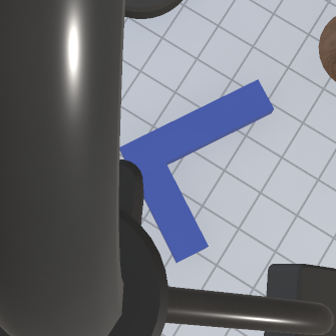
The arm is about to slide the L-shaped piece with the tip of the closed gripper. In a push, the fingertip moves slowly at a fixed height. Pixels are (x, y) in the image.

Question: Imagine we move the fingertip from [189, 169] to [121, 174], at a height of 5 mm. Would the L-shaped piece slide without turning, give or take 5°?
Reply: No
